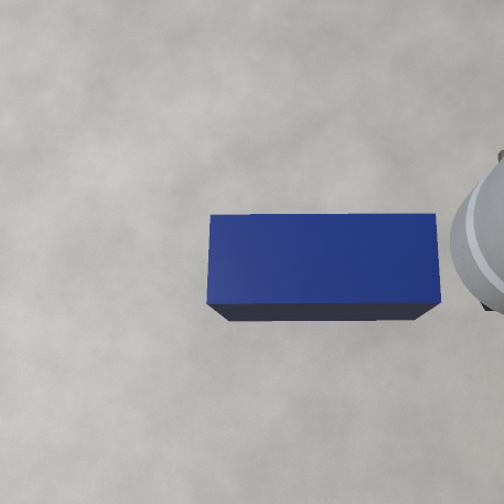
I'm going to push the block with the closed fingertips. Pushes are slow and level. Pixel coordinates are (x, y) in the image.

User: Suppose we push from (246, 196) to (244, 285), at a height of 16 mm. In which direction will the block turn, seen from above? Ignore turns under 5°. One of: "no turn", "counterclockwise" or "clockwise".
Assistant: counterclockwise
